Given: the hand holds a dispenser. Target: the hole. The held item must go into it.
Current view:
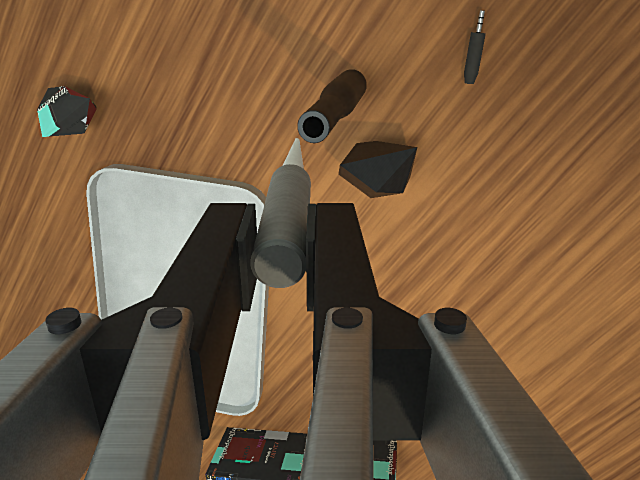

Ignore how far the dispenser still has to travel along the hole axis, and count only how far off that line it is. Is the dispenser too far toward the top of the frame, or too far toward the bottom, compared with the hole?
Too far toward the top
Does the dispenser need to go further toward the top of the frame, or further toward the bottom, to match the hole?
Further toward the bottom
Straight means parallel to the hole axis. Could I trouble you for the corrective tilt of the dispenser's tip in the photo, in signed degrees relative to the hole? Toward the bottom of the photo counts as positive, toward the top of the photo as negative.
+3°
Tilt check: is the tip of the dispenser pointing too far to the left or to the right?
left
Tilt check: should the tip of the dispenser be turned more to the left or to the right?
right
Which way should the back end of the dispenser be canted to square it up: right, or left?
It should be canted left.
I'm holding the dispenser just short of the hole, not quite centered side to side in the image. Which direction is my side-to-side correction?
Leftward.
